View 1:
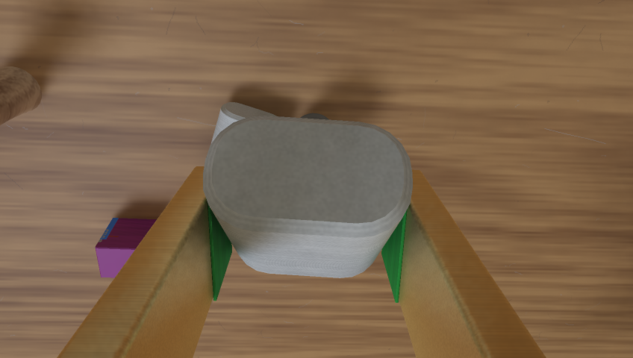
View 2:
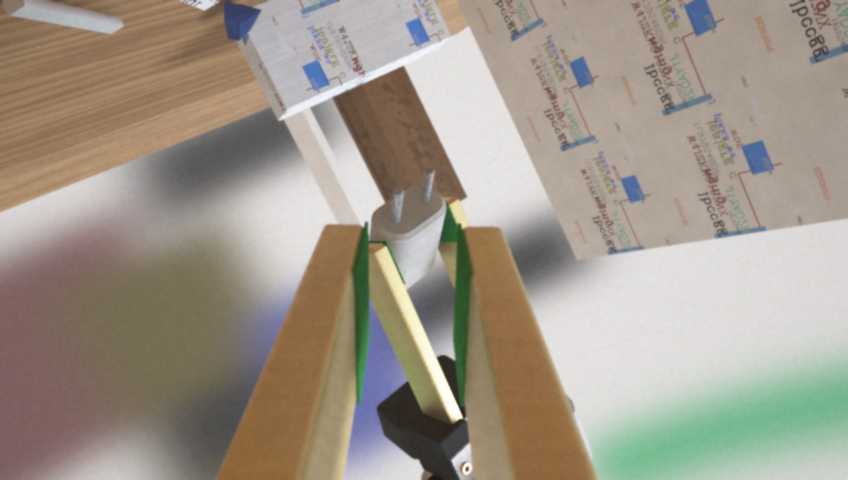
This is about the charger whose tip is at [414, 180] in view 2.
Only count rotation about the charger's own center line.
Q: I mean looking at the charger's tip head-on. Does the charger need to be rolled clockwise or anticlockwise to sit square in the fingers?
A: clockwise
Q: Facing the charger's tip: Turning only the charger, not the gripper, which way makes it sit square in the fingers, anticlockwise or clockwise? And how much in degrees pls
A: 3.0° clockwise
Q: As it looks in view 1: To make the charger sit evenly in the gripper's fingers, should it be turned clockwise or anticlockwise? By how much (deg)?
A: 3.0° anticlockwise
